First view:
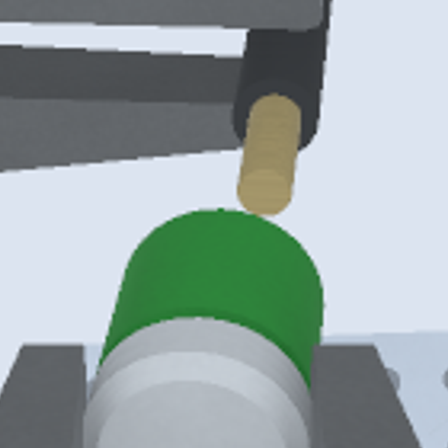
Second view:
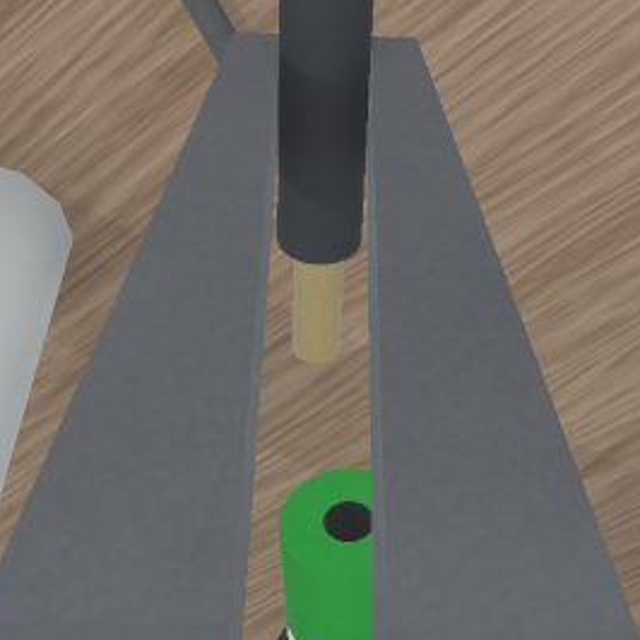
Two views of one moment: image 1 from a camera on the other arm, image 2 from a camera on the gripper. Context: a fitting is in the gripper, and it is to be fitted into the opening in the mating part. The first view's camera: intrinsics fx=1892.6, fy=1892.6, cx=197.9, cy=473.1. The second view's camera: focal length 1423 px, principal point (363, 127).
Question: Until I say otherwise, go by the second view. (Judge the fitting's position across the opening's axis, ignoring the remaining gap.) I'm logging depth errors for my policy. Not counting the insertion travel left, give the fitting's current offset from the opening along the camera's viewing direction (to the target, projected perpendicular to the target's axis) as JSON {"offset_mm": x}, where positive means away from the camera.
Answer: {"offset_mm": 1.8}

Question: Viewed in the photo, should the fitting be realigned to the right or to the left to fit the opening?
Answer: Right

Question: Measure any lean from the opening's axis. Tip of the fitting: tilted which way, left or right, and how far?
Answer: 4° to the left

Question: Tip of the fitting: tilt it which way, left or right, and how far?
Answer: 4° to the right
